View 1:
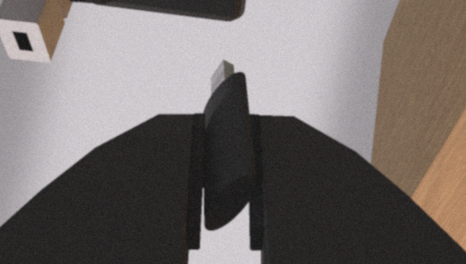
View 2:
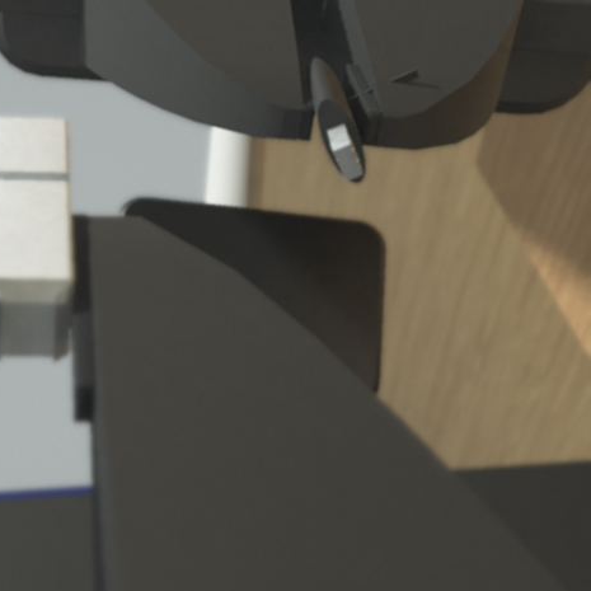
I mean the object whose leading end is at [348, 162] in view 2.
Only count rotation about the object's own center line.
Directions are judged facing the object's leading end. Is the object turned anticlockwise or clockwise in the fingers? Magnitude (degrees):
anticlockwise, 31°
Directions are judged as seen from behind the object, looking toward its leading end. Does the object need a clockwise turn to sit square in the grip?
no
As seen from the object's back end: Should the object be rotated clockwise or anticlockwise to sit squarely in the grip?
anticlockwise
